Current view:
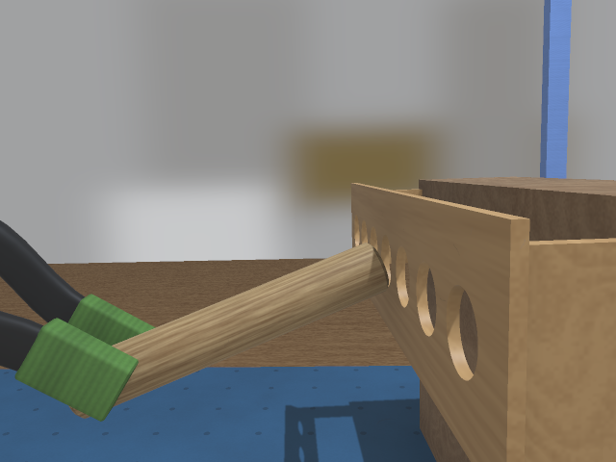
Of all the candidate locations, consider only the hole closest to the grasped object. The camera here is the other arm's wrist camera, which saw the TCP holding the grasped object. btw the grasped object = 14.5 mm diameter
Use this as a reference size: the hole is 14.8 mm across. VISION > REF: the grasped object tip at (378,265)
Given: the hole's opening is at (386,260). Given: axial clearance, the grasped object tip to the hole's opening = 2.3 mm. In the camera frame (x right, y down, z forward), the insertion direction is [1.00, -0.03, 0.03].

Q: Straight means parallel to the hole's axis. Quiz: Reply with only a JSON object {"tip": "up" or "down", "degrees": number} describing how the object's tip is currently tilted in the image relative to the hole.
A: {"tip": "up", "degrees": 20}
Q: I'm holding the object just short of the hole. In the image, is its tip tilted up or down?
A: Up
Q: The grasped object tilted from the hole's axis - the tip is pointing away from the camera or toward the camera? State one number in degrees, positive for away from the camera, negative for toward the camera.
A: 6
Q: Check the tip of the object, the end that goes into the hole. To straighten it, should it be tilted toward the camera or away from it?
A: Toward the camera
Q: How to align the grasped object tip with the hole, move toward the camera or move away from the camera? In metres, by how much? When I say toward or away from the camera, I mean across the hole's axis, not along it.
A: Away, 0.0007 m
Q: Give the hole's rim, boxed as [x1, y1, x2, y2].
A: [381, 234, 391, 286]
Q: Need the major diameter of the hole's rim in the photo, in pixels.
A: 53 px
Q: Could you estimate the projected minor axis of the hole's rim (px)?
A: 10 px
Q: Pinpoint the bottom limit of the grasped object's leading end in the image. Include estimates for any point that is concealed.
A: (386,286)
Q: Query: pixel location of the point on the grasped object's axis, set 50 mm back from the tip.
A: (208,336)
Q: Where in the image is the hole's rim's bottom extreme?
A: (387,287)
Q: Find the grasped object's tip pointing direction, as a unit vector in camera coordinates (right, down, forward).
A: [0.92, -0.36, 0.15]
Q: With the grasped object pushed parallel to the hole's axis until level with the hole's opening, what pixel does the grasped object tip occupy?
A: (386,265)
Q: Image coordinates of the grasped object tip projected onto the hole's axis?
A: (377,260)
